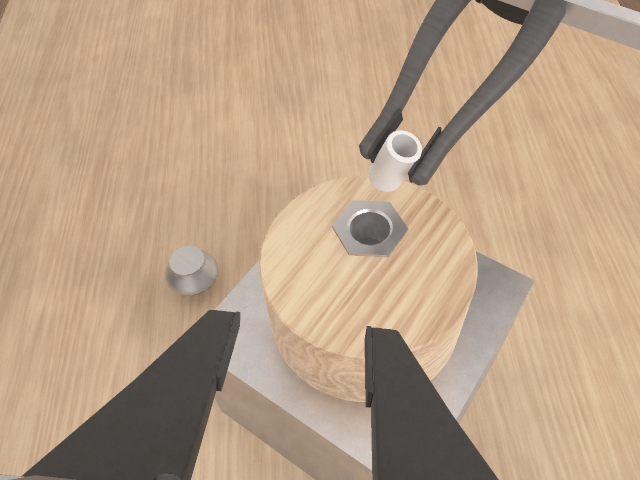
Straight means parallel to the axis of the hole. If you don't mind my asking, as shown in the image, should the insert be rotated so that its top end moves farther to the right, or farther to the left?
Its top end should move 16° farther to the left.
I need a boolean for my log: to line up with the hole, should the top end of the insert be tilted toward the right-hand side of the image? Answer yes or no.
no
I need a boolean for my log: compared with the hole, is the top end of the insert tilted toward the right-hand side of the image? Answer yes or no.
yes
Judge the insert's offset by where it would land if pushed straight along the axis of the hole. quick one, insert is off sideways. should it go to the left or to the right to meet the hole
to the left
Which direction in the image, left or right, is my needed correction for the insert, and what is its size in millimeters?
Left, 5 mm
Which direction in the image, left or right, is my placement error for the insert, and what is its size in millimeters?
Right, 5 mm
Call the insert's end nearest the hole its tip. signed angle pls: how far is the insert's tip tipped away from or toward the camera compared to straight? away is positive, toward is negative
+9°
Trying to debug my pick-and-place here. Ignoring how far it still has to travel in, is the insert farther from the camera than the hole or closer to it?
Farther
